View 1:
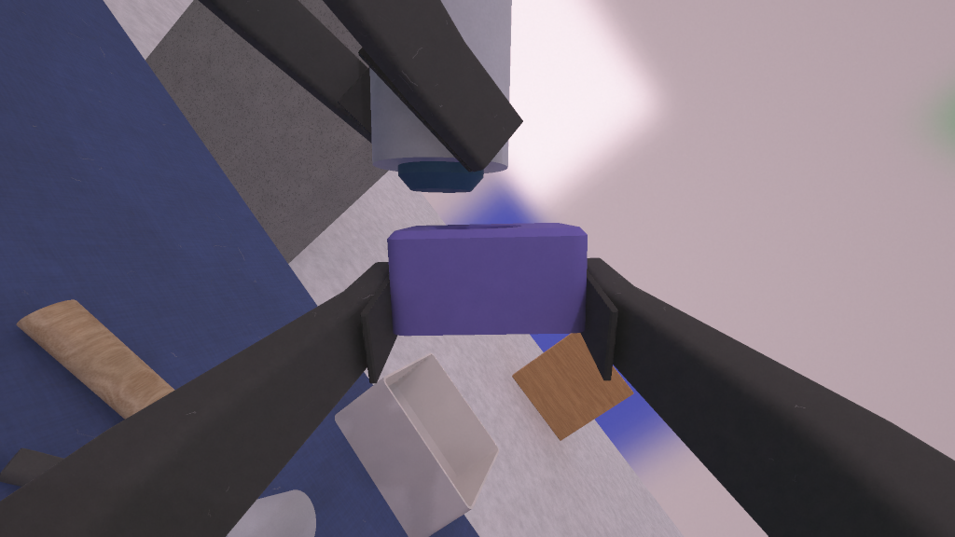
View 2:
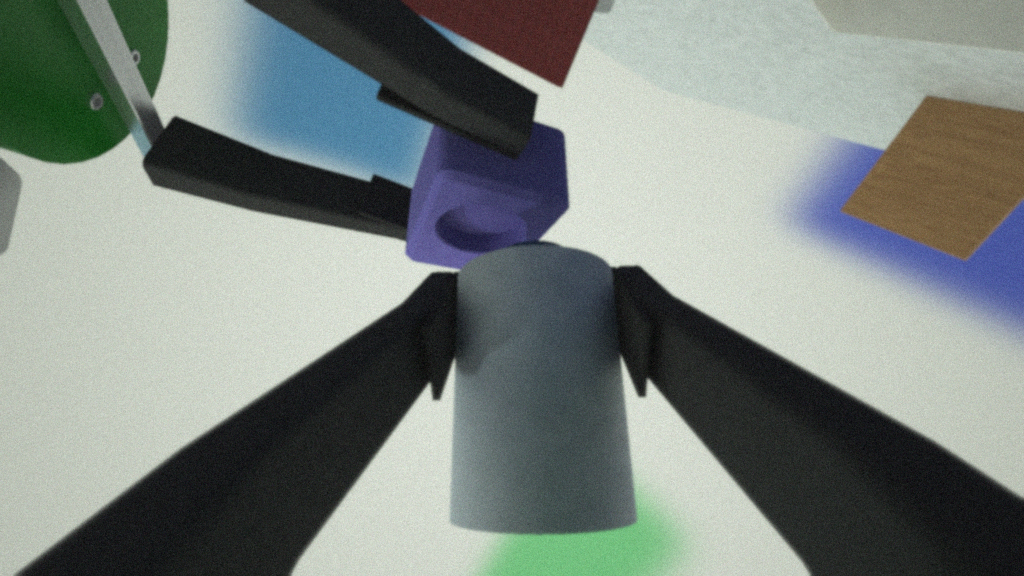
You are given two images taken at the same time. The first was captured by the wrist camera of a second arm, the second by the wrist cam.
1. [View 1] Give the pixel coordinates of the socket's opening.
(473, 226)
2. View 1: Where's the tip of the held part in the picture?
(441, 190)
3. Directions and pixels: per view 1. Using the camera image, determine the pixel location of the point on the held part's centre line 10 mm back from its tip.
(441, 160)
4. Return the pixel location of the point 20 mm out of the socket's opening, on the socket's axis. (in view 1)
(472, 160)
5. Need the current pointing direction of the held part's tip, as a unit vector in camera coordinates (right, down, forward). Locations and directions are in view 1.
[-0.01, 0.99, 0.15]
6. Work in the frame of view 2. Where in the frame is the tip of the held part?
(533, 256)
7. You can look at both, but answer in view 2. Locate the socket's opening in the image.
(481, 231)
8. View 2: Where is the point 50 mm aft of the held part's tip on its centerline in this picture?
(539, 430)
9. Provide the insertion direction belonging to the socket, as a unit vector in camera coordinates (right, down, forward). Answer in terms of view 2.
[0.00, -0.92, 0.38]
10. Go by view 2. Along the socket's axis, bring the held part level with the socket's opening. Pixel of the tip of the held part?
(532, 222)
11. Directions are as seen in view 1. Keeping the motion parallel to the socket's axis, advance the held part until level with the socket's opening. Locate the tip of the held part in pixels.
(442, 225)
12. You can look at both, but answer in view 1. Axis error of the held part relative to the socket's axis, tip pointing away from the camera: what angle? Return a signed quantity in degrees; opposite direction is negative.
-1
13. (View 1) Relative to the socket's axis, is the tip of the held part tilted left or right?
left
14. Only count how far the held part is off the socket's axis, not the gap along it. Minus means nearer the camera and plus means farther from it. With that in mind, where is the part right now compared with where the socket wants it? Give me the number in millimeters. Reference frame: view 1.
+13.7 mm
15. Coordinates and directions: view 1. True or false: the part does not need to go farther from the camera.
True
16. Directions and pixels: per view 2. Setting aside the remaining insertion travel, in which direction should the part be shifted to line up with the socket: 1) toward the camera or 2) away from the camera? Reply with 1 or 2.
2
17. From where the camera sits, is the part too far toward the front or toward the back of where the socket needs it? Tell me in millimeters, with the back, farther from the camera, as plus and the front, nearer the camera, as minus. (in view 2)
-5.4 mm
